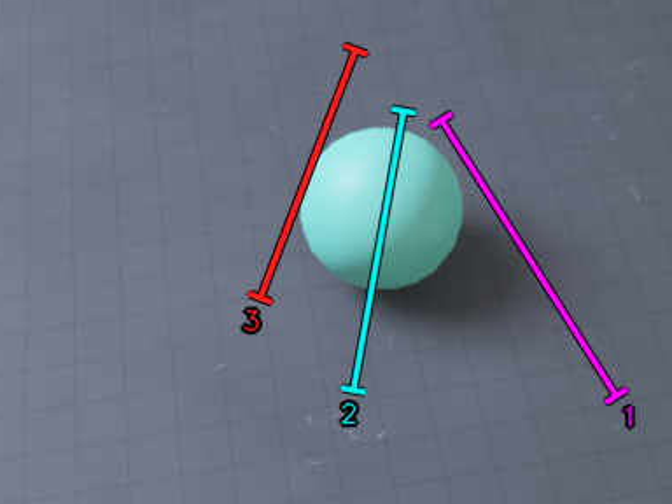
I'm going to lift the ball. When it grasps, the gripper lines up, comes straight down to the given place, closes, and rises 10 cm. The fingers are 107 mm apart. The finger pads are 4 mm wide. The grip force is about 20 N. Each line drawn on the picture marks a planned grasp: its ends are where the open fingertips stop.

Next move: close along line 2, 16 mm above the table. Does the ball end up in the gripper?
Yes.
